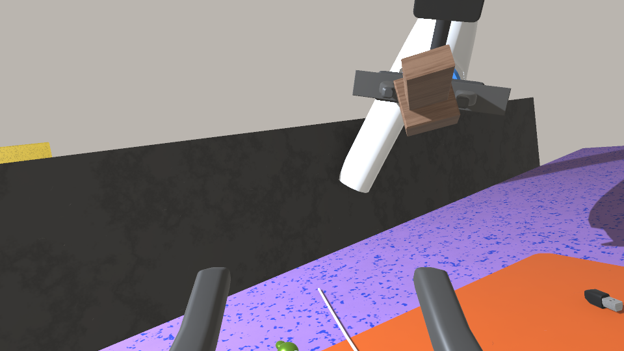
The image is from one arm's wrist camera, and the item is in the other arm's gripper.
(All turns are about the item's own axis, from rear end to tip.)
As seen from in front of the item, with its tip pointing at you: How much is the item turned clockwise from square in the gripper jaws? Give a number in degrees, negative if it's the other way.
-25

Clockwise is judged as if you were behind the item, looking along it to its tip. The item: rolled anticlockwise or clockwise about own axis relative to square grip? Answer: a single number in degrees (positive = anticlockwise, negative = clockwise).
-25
